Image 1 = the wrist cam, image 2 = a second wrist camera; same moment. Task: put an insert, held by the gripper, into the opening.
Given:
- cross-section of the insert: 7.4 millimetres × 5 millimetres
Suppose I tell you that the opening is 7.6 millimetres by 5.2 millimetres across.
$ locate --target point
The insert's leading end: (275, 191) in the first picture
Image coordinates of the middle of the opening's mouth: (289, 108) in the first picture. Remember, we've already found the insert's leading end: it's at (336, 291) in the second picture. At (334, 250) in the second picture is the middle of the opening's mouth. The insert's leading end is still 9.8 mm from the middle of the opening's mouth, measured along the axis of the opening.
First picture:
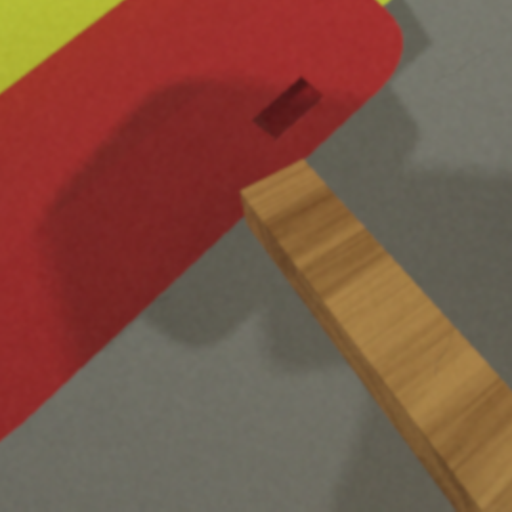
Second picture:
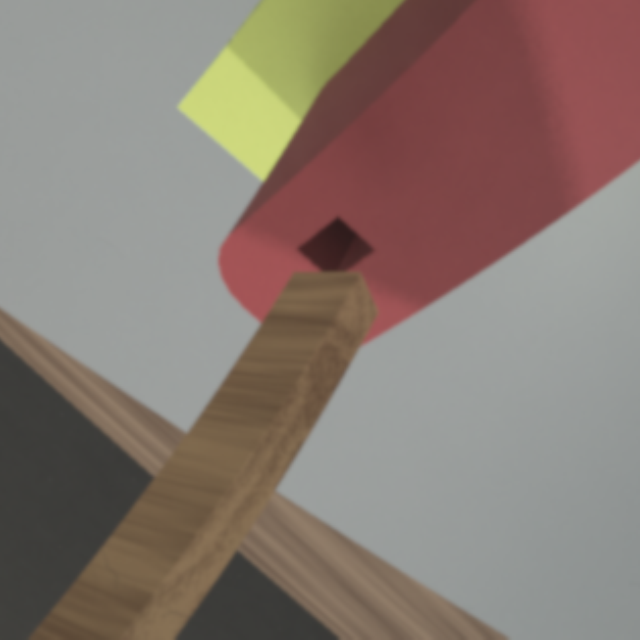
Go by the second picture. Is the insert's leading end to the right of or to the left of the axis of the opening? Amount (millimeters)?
2.1 mm right

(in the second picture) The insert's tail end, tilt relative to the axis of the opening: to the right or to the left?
Left

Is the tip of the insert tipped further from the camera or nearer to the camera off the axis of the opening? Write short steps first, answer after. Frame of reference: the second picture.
Tip at (336, 291)
30 mm back along its center line: (160, 562)
If it were straight, that would be at (175, 559)
The difference has a component of 11.7 px further from the camera
At about 5.08 px/mm, that's 11.7 / 5.08 = 2.3 mm
Its tail end leans asin(2.3 / 30) = 4° that way, so its tip points nearer to the camera
Answer: Nearer

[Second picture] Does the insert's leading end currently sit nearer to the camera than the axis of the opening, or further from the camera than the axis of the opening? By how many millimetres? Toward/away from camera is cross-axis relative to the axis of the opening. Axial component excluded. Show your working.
The second picture: tip at (336, 291), opening at (334, 250)
The first picture: tip at (275, 191), opening at (289, 108)
Let g be the gap along the axis, d the offset away from the second picture's camera, and s the offset to the right in the second picture
s ≈ 2.1 mm
In the second picture it looks 3.2 mm out along the axis: 0.74 g + 0.67 d - 0.01 s = 3.2
In the first picture it looks 7.1 mm out along the axis: 0.65 g - 0.36 d - 0.67 s = 7.1
Solving: g = 9.8 mm, d = -6.0 mm
Answer: 6.0 mm nearer

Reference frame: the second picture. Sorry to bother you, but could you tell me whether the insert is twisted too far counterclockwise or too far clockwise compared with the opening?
Clockwise

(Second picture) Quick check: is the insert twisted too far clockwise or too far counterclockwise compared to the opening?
clockwise
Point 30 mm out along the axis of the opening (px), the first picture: (397, 259)
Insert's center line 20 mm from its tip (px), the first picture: (360, 295)
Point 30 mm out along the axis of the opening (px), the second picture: (198, 479)
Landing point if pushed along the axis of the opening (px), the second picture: (371, 223)
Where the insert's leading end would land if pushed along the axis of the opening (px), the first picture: (247, 145)
